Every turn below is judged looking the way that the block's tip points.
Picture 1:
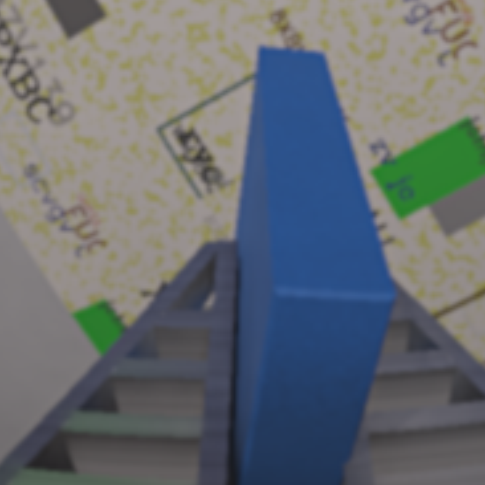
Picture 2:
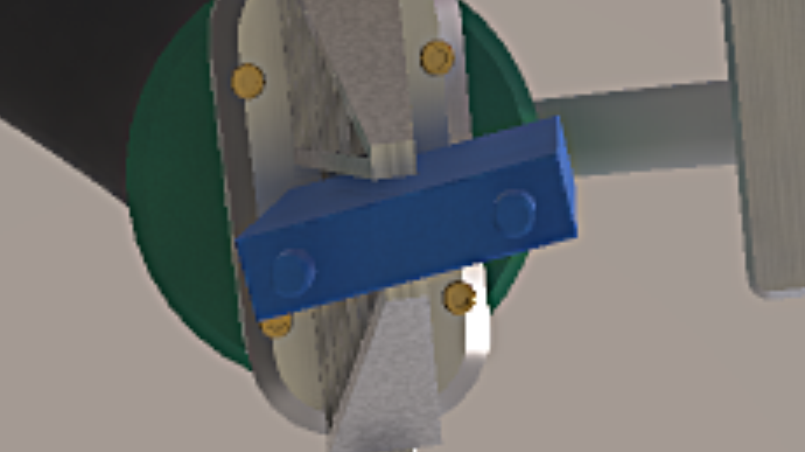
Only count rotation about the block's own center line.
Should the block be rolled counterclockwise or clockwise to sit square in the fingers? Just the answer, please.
Counterclockwise
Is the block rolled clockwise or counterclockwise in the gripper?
Clockwise
